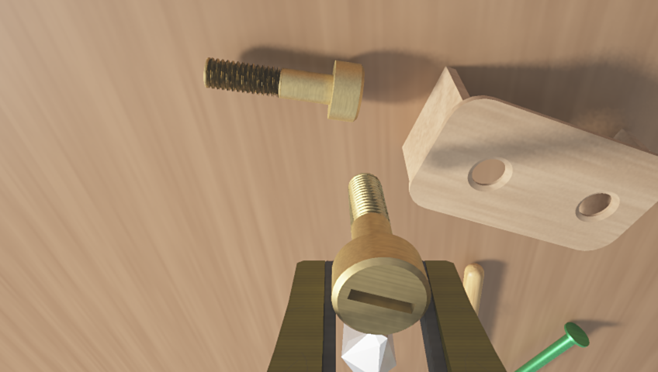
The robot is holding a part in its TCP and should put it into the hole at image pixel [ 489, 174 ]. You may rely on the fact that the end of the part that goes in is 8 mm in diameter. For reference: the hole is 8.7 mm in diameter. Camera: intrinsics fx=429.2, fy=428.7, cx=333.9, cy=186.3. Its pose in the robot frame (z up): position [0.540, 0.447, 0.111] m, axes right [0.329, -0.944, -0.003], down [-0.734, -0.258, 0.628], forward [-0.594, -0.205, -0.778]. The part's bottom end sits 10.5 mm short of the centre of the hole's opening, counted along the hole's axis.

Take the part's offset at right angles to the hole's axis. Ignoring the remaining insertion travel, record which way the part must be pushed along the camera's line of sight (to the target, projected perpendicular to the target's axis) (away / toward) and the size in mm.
Away, 15.2 mm
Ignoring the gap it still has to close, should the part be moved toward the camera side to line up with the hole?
No
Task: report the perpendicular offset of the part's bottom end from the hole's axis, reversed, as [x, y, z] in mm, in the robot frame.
[6.9, -32.8, 0.0]
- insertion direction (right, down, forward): [0.00, -0.63, 0.78]
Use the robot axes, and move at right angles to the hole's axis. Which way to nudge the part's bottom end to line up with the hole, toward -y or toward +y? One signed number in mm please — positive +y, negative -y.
-32.8
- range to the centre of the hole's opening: 11.9 cm
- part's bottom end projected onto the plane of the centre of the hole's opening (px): [362, 161]
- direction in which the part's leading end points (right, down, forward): [0.00, -0.44, 0.90]
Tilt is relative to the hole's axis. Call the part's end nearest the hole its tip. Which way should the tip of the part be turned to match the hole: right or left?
Right
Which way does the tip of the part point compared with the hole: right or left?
Left
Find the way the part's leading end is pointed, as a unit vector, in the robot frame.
[-0.21, -0.07, -0.97]
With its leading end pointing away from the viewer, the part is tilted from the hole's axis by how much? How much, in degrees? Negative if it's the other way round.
12
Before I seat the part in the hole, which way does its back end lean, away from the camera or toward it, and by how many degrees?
Toward the camera, by 12 degrees.
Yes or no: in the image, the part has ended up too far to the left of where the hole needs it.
Yes
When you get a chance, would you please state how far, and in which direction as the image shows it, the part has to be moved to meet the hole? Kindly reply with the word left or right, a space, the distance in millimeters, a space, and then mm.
right 29.8 mm
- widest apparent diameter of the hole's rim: 35 px
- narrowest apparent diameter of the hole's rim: 25 px
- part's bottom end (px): [364, 187]
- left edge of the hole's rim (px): [472, 179]
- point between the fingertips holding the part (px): [374, 266]
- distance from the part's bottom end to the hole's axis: 33.5 mm
